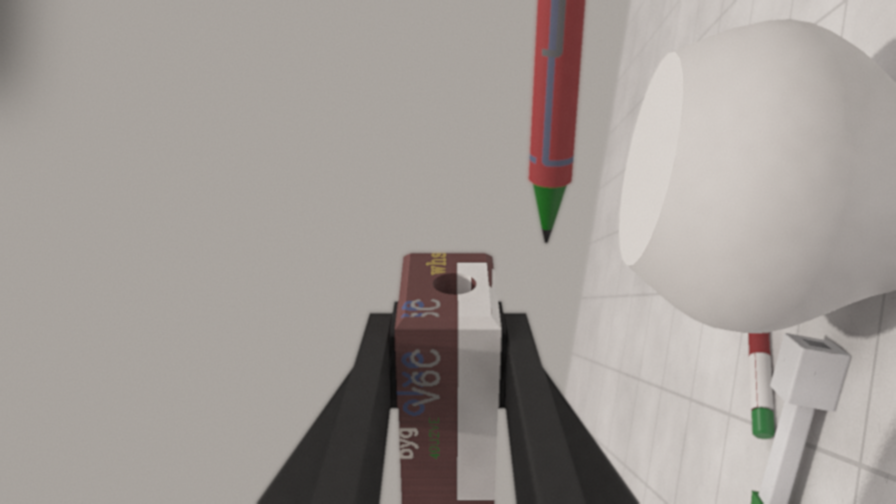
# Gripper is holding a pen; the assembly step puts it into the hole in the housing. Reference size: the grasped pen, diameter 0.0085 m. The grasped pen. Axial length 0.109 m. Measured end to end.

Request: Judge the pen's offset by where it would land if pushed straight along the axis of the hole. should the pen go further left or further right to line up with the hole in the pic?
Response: further left
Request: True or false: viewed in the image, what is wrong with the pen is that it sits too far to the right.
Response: True
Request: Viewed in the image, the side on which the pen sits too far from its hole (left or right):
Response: Right
